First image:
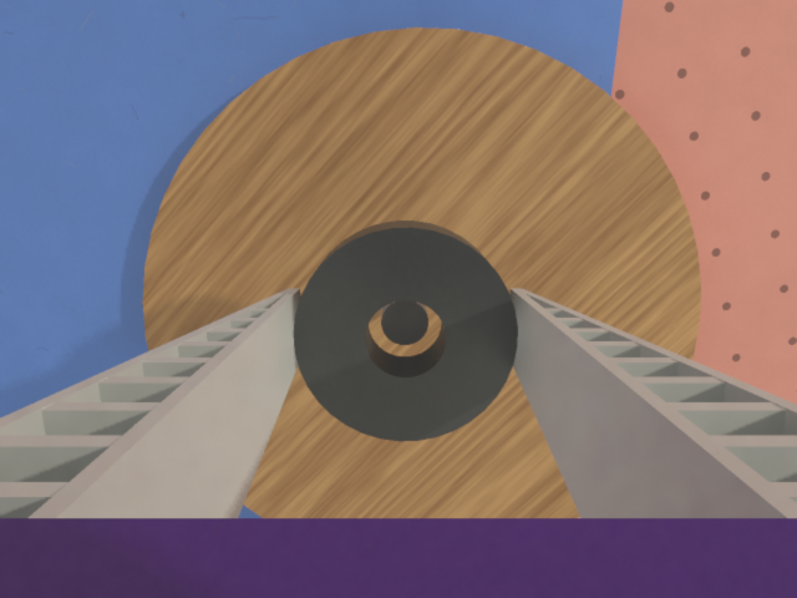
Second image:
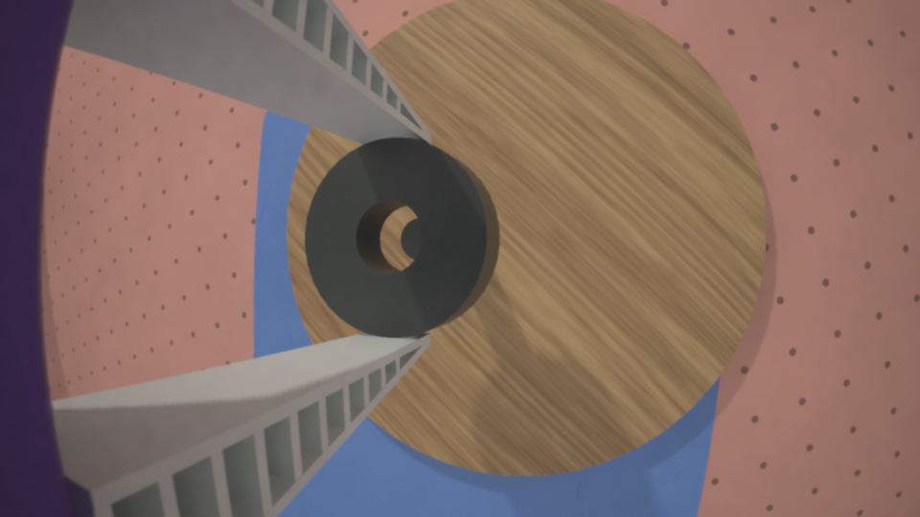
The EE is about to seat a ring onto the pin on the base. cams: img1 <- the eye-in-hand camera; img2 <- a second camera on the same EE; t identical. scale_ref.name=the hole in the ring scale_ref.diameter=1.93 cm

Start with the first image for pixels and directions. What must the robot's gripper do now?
It's lined up and straight, so slide it straight on.
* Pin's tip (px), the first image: (404, 322)
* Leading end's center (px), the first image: (404, 322)
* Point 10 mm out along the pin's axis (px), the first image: (405, 334)
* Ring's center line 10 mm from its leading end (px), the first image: (405, 333)
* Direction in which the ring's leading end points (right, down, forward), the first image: [0.00, -0.25, 0.97]
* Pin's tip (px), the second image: (420, 239)
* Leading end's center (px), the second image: (409, 238)
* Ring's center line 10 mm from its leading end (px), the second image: (395, 237)
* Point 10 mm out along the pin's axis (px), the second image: (407, 238)
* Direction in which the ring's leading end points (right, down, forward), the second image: [0.30, 0.00, 0.95]
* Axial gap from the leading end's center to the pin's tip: 4.4 mm
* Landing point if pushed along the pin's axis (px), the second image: (415, 239)
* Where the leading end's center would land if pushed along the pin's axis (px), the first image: (404, 317)
